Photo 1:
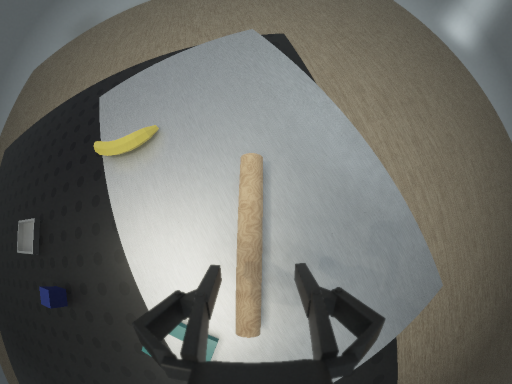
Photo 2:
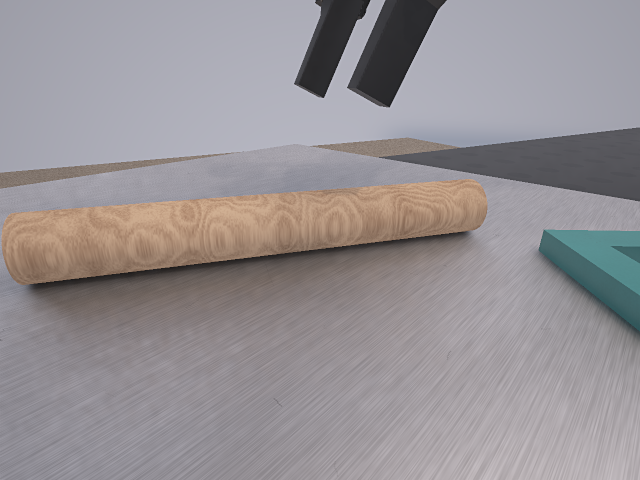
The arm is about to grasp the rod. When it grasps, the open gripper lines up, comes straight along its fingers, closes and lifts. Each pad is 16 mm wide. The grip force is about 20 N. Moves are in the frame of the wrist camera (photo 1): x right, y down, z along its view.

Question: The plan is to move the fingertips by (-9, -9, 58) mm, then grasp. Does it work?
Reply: Yes

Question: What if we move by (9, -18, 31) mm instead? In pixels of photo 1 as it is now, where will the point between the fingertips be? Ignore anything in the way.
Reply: (267, 243)

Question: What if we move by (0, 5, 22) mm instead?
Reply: (257, 269)

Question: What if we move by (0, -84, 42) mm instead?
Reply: (257, 174)

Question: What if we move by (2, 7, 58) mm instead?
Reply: (258, 258)
